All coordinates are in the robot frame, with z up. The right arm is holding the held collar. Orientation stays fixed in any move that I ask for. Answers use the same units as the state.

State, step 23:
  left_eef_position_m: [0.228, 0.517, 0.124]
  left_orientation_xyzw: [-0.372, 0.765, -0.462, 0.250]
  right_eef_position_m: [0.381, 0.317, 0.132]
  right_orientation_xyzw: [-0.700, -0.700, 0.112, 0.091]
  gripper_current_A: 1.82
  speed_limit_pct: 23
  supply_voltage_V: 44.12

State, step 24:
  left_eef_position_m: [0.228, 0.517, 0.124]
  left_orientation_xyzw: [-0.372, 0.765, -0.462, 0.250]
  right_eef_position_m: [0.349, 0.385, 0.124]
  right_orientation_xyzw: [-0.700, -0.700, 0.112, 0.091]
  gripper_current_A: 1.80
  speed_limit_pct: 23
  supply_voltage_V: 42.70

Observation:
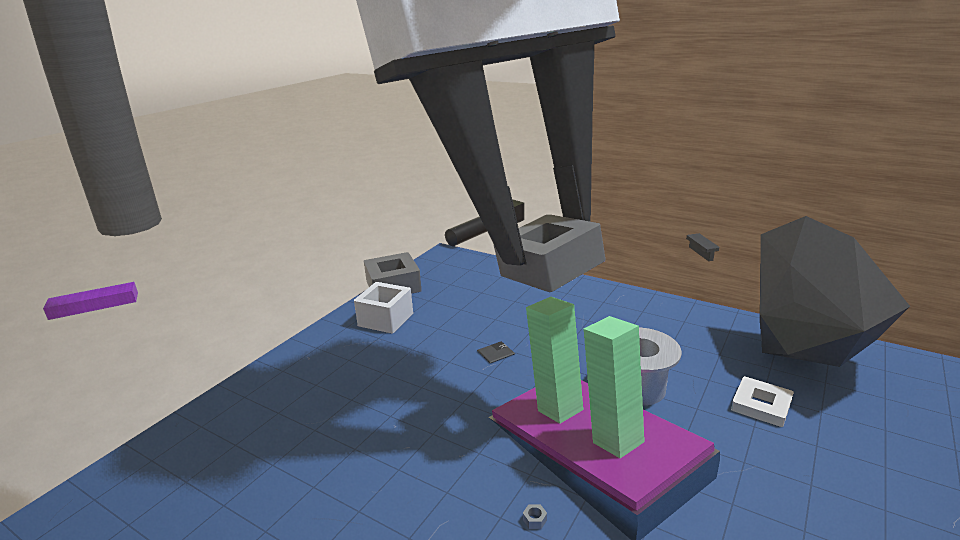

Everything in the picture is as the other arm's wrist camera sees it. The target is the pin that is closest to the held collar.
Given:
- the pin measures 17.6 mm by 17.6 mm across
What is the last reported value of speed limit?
23%
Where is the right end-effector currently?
[0.349, 0.385, 0.124]
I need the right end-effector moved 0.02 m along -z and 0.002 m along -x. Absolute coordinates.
[0.347, 0.385, 0.104]
